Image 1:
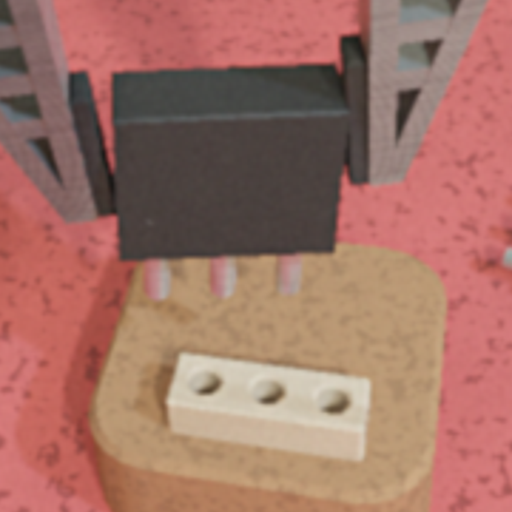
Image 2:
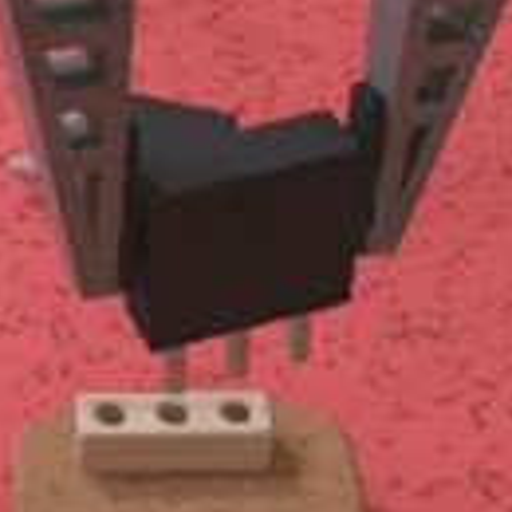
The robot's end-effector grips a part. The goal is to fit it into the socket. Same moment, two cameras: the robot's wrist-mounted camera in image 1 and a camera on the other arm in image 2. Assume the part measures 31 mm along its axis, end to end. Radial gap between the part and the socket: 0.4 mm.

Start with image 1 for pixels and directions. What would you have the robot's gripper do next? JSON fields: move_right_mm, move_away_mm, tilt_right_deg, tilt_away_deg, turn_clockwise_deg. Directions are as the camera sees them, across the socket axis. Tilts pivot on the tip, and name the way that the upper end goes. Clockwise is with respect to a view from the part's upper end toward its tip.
{"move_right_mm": 4.8, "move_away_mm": -6.8, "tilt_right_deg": -4, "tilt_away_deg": 1, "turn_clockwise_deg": 16}

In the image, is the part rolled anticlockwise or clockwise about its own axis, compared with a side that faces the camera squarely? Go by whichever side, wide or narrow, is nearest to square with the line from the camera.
Anticlockwise
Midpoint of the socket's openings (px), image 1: x=267, y=389
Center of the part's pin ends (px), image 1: x=222, y=287
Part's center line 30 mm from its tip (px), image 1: x=226, y=98
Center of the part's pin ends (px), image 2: x=236, y=371
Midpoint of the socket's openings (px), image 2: x=174, y=412
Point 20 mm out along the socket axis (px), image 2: x=184, y=285
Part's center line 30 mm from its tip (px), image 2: x=240, y=160
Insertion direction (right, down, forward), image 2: [-0.02, 0.69, 0.72]
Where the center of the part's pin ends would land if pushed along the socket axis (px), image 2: x=228, y=440
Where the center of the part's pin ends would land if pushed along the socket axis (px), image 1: x=226, y=348

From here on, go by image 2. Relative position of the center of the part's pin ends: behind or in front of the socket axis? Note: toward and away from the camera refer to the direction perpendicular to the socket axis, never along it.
In front
